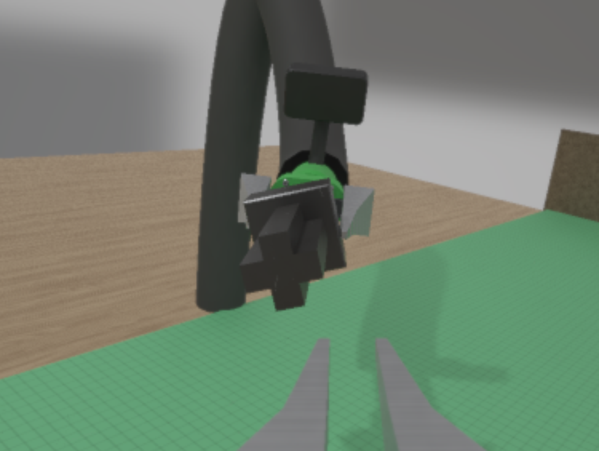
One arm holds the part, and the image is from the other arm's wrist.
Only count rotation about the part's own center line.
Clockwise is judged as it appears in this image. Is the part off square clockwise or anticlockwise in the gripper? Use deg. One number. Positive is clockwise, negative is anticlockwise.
-18
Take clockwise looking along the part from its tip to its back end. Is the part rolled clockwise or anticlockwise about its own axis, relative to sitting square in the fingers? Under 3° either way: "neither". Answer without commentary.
Anticlockwise
